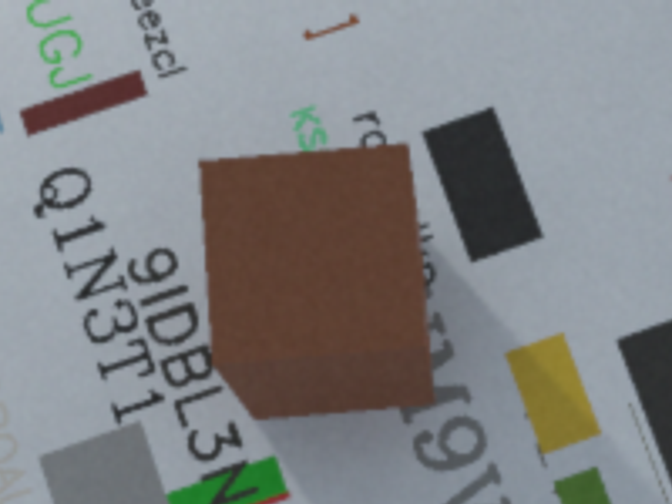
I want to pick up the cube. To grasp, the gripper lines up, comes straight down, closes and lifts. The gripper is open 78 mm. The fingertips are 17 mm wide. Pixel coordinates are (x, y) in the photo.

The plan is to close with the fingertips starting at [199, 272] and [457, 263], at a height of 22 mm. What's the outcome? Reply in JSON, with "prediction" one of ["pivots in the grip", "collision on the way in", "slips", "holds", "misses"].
{"prediction": "holds"}
